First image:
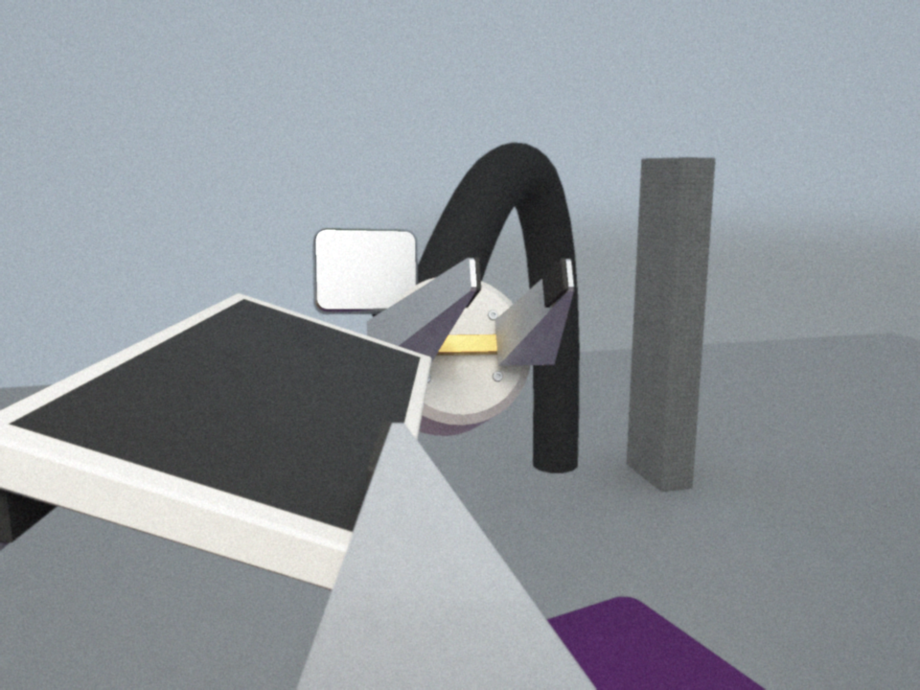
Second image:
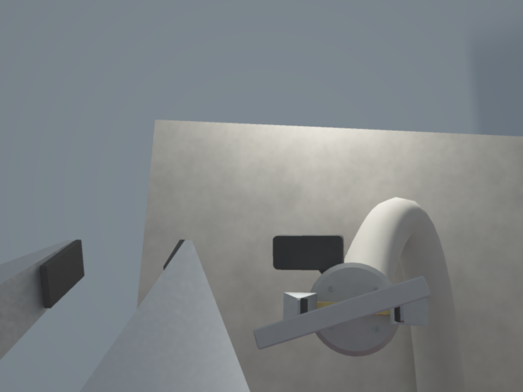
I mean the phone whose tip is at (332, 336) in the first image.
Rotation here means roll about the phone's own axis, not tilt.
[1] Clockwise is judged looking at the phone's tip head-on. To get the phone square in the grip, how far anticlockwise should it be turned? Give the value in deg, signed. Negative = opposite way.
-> -19

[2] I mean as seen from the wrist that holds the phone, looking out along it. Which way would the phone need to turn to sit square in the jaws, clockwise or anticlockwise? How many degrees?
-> 19° anticlockwise

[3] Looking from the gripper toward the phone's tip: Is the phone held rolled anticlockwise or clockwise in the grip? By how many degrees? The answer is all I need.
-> 19° clockwise

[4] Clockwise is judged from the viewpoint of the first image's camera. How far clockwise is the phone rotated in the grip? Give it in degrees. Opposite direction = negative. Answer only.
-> +19

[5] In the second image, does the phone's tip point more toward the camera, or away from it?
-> toward
